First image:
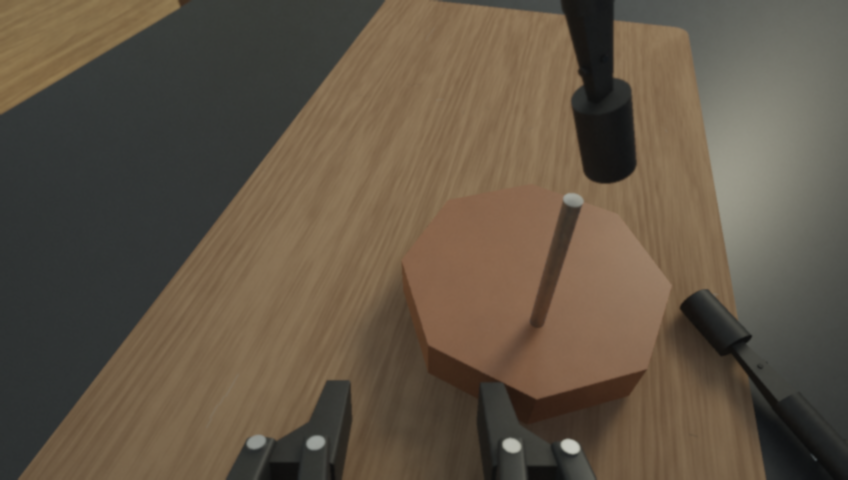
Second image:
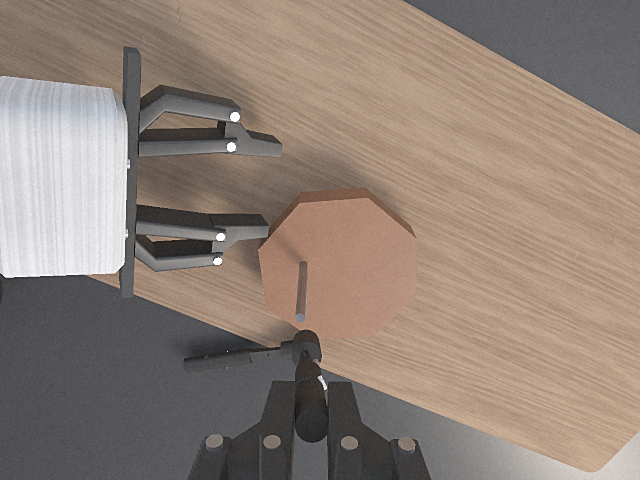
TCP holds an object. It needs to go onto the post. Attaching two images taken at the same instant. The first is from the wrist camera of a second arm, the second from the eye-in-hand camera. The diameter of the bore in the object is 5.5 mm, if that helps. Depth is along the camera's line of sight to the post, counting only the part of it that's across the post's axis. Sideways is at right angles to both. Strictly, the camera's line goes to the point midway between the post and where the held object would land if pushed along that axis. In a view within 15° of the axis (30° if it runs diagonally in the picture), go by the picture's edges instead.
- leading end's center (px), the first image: [609, 166]
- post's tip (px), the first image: [573, 199]
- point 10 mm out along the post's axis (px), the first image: [582, 169]
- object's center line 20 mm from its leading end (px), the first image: [601, 102]
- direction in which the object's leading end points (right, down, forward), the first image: [0.35, 0.61, 0.71]
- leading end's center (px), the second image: [305, 342]
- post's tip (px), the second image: [300, 317]
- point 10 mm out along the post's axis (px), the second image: [299, 329]
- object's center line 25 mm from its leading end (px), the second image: [307, 358]
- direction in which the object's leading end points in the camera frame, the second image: [-0.05, -0.07, 1.00]
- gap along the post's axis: 7 mm
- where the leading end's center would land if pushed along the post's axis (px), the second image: [306, 333]
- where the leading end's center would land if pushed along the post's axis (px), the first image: [601, 188]
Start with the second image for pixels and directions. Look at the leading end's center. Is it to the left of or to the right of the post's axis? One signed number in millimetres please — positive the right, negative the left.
3
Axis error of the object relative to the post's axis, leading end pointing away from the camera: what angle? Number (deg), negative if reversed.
20
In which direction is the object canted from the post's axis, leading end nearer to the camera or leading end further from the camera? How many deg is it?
20 degrees further
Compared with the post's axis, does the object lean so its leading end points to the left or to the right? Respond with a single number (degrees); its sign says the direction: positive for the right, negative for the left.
-2
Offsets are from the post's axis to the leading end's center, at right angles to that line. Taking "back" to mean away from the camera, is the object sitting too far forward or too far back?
too far back
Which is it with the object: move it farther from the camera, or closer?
Move it closer to the camera, 9 mm.
